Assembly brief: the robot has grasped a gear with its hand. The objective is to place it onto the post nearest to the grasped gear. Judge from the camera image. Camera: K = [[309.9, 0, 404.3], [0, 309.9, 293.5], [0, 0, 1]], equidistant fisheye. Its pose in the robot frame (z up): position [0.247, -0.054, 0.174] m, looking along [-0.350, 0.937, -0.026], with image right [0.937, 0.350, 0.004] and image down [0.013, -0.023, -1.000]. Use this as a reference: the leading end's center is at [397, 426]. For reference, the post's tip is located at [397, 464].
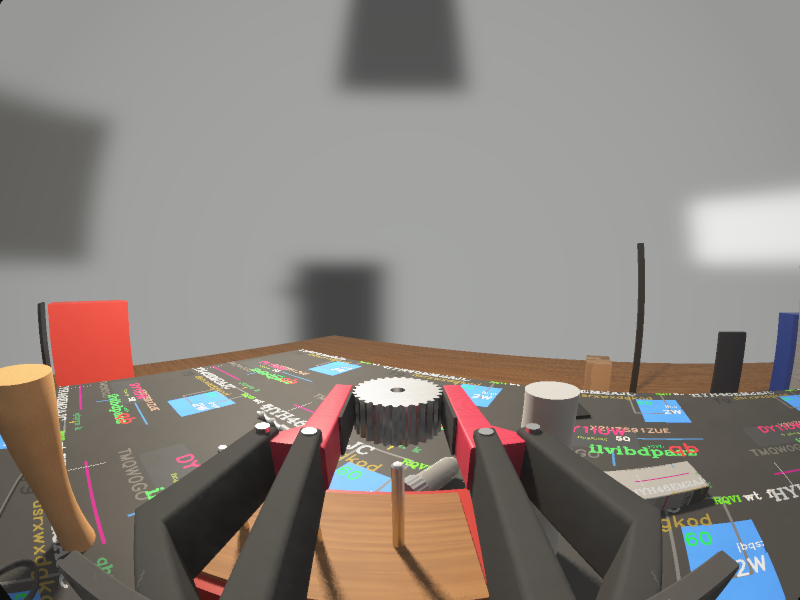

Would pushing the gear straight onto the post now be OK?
Yes. It's lined up and straight, so push it straight on.
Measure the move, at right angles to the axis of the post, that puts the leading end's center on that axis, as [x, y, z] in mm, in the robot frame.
[0.0, 0.0, 0.0]
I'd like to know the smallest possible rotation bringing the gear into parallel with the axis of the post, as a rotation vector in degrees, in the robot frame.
[0, 0, 0]
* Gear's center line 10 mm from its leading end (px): [397, 406]
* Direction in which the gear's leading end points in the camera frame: [0.00, 1.00, 0.03]
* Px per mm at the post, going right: 2.1
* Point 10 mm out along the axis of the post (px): [397, 446]
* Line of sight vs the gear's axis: 64 degrees
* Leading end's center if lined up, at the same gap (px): [397, 426]
